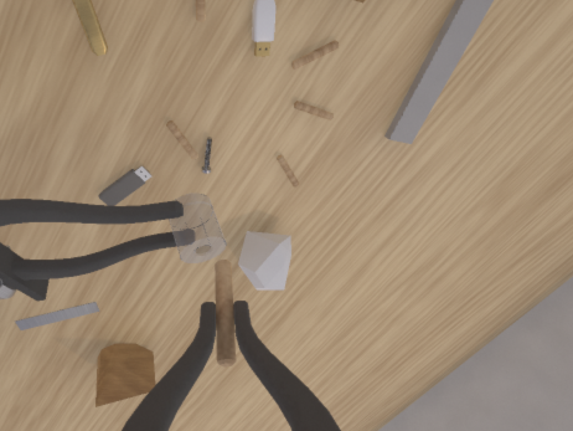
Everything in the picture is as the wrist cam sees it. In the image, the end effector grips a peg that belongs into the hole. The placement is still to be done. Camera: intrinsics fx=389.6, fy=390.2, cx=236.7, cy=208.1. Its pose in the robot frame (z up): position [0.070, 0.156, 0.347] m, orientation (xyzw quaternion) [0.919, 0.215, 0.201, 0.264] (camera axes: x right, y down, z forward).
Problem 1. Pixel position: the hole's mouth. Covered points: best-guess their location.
[203, 250]
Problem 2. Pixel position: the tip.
[223, 262]
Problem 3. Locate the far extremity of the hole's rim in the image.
[204, 254]
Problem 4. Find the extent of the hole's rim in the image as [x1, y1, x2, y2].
[195, 245, 211, 255]
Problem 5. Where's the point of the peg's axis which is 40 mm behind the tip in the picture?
[226, 357]
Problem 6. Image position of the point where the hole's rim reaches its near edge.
[202, 246]
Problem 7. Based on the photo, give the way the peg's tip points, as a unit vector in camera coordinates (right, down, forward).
[-0.05, -0.81, 0.58]
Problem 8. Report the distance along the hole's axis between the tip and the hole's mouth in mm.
8 mm
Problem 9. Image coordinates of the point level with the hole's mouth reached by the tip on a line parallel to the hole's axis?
[217, 246]
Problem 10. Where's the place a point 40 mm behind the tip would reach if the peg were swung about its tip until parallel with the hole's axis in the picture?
[255, 351]
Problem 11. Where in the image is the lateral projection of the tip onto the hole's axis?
[208, 266]
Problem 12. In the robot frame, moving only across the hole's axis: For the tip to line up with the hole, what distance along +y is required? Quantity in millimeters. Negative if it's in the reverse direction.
-4
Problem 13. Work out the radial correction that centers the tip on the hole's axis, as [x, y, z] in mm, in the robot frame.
[-4.9, -4.2, 0.3]
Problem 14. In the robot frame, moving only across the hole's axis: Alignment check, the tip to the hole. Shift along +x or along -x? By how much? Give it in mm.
-x, 5 mm
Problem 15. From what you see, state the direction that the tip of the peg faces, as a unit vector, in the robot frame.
[0.00, 0.36, -0.93]
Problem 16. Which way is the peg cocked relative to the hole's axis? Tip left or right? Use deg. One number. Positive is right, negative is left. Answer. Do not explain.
16
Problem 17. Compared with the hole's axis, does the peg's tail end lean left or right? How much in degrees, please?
Left, 16°
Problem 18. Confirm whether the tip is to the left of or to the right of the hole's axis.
Right
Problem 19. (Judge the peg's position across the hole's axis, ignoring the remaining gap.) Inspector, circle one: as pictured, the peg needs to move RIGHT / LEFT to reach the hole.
Left
